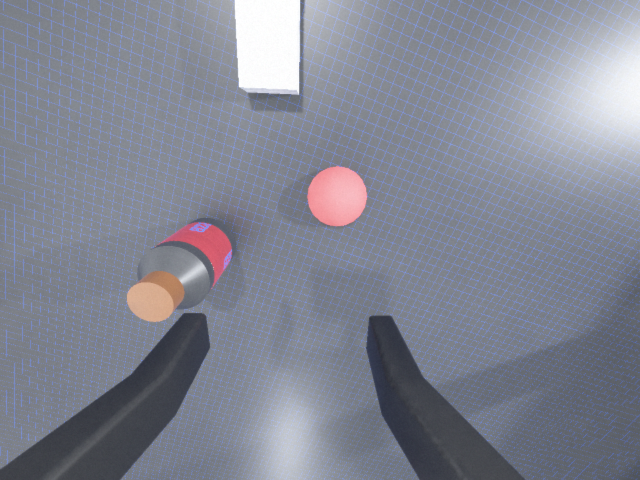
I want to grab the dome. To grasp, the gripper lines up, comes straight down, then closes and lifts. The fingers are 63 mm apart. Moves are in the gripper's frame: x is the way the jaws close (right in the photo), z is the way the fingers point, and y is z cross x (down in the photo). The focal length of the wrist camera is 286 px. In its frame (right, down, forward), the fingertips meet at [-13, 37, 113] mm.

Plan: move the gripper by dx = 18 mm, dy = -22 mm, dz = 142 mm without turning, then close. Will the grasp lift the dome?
No.

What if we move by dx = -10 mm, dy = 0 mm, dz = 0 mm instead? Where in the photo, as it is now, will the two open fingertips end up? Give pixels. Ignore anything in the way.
[182, 332] and [341, 334]

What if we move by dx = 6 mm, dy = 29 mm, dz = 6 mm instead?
[234, 377] and [374, 378]

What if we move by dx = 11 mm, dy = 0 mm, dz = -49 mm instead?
[182, 468] and [450, 469]

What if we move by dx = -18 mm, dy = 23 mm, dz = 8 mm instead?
[180, 363] and [321, 364]
